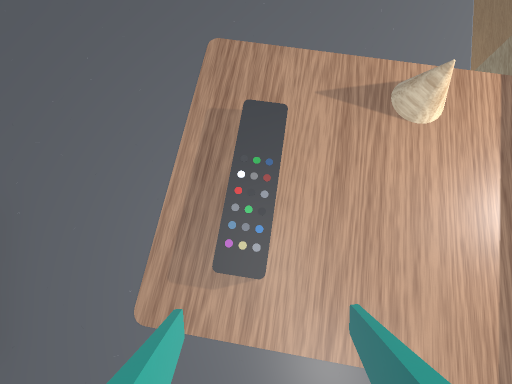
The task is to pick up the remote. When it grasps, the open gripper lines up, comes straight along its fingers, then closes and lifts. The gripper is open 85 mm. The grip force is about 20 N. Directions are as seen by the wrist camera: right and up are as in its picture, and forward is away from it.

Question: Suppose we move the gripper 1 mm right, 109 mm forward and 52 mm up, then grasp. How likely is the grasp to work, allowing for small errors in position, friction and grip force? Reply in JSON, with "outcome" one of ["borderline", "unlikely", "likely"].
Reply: {"outcome": "likely"}

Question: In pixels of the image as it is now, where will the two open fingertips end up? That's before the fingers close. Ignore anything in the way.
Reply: [216, 208] and [309, 205]

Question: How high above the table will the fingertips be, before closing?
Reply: 12 mm

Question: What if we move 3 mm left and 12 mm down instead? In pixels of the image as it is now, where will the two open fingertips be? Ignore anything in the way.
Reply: [178, 346] and [343, 341]

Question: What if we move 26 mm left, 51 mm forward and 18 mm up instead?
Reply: [166, 261] and [287, 258]
